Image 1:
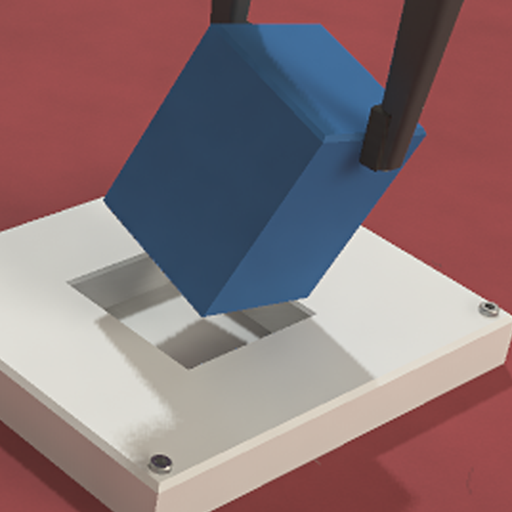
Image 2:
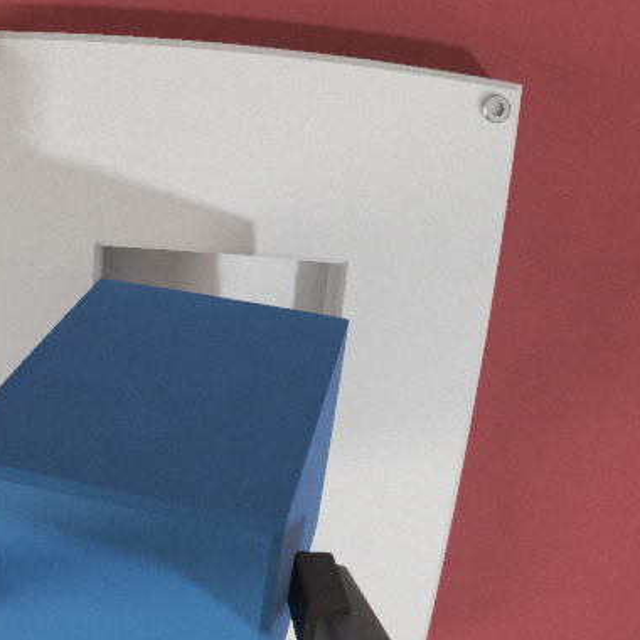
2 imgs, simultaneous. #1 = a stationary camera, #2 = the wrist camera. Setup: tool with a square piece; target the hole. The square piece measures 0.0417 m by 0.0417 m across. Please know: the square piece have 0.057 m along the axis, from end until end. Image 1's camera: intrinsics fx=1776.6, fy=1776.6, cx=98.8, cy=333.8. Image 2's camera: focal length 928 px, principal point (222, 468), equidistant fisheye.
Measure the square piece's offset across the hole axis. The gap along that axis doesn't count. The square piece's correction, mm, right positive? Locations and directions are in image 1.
-1.4 mm

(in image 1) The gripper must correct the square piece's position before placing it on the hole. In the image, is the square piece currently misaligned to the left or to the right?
To the right

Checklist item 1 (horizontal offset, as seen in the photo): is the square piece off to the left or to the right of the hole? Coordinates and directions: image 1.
Right

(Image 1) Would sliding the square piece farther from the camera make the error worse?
Yes

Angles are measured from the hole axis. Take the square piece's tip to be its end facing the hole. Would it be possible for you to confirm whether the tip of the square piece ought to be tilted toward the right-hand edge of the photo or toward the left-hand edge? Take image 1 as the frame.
It ought to be tilted toward the right-hand edge.

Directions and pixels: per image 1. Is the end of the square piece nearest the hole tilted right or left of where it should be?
left
